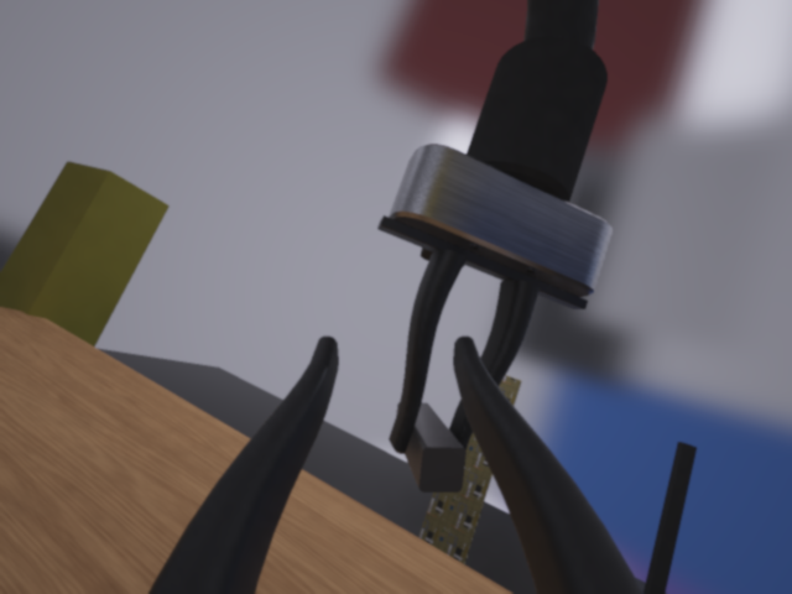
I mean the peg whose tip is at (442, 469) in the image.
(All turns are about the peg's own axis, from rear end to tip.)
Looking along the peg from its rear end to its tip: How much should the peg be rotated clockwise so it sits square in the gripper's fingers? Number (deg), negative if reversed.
-14
